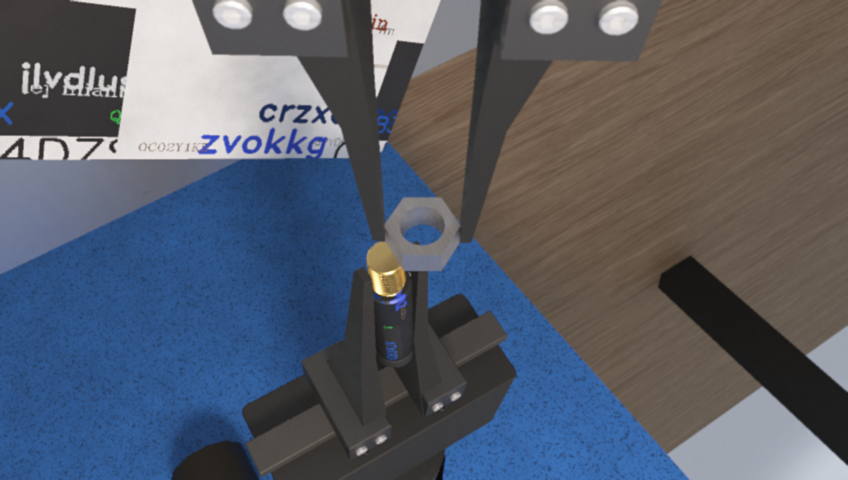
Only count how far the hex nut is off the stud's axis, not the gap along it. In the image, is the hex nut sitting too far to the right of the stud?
Yes
